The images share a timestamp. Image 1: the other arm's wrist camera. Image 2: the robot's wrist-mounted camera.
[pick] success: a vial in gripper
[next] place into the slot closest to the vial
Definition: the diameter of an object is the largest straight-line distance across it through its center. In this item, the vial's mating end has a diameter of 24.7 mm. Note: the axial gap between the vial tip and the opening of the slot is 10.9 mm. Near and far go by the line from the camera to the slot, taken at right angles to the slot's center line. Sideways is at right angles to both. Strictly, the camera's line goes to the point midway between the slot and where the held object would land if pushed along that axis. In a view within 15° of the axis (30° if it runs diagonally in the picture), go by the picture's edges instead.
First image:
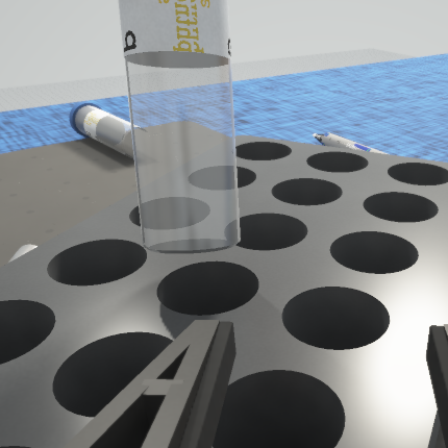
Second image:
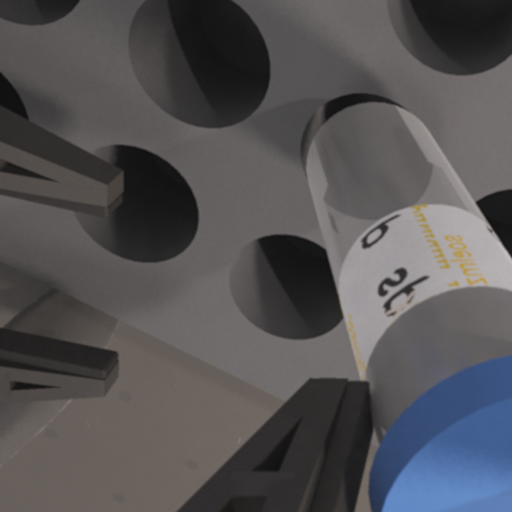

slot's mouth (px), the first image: (208, 286)
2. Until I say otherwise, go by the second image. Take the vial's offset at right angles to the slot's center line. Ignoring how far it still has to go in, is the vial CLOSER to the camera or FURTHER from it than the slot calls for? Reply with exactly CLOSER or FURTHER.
CLOSER
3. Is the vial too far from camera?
No
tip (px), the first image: (192, 245)
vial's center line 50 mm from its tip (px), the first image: (177, 38)
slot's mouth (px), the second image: (366, 159)
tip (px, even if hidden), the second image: (372, 165)
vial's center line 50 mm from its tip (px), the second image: (432, 300)
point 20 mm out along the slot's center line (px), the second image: (349, 198)
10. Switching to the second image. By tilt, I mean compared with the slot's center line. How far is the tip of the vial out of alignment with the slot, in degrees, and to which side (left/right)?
17.0 degrees, left
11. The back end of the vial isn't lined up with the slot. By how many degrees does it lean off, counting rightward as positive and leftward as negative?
+17.0°
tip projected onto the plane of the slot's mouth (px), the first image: (197, 281)
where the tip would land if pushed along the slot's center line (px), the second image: (380, 145)
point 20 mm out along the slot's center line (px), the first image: (201, 218)
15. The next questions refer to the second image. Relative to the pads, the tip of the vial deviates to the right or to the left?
left
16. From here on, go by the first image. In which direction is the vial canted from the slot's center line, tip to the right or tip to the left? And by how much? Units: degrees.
left, 2.4°
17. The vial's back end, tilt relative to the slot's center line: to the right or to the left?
right
